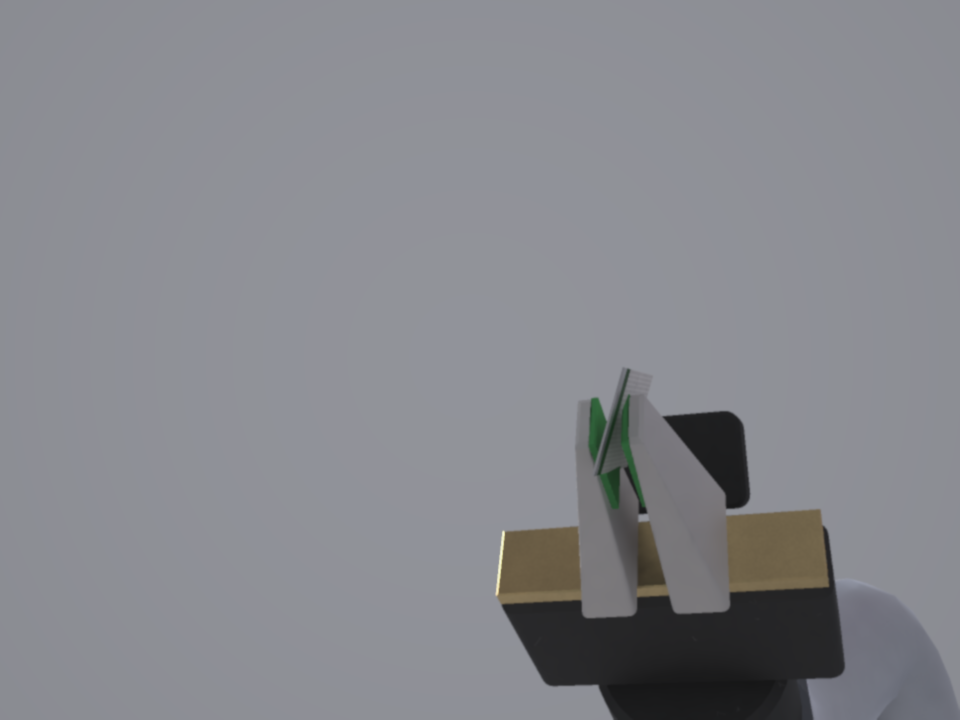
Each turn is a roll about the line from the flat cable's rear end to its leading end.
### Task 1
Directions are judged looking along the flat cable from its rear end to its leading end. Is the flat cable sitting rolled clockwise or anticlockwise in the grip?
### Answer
Anticlockwise
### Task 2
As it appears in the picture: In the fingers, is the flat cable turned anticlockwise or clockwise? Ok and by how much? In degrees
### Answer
Clockwise, 22.0 degrees
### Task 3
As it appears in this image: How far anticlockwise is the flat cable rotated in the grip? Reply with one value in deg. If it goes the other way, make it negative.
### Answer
-22.0
